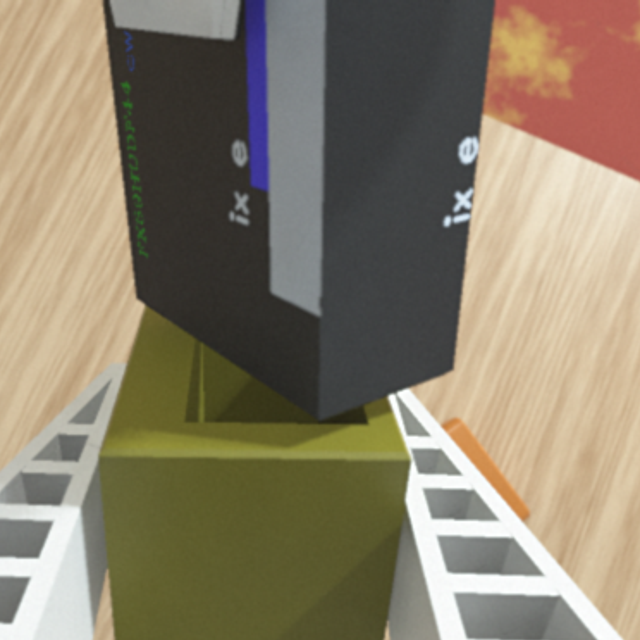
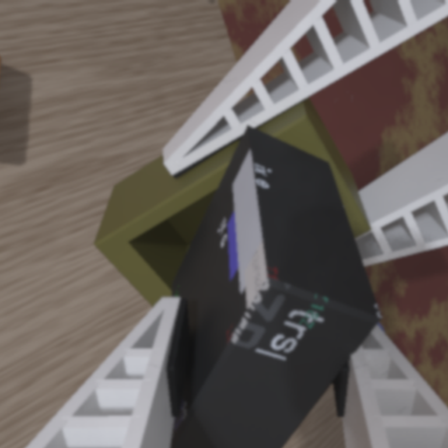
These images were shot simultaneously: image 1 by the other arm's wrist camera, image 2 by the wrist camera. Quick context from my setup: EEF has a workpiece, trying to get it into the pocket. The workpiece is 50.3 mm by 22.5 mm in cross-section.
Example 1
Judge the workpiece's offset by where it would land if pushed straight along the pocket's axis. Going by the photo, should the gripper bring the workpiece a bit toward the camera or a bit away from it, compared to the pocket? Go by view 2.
A bit away from the camera, 3.4 mm.

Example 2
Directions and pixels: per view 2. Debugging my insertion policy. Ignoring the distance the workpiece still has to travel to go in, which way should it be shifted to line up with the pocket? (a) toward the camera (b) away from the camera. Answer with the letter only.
b

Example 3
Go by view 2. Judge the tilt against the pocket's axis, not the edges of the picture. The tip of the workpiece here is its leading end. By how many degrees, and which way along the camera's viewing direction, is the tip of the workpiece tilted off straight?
2.6° toward the camera

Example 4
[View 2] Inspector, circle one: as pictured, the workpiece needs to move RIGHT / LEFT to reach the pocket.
Left

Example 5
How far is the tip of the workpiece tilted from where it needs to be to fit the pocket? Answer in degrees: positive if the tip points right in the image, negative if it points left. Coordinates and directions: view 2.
-2.0°

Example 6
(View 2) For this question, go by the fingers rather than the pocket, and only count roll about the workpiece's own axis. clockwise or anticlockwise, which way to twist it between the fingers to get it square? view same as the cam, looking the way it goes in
anticlockwise

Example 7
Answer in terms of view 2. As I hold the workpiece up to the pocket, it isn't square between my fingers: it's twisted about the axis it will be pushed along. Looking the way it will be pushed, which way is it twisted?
Clockwise

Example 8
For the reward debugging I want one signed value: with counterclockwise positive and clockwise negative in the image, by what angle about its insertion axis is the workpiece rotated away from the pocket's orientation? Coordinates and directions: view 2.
32.2°

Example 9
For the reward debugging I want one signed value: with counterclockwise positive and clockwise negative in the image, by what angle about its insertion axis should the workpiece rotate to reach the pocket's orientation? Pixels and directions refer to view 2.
-32.2°
